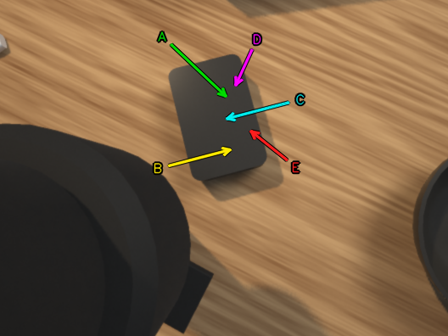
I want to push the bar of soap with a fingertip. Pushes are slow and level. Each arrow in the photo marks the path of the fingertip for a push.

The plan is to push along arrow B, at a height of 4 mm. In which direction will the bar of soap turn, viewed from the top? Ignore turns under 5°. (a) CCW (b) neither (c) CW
a
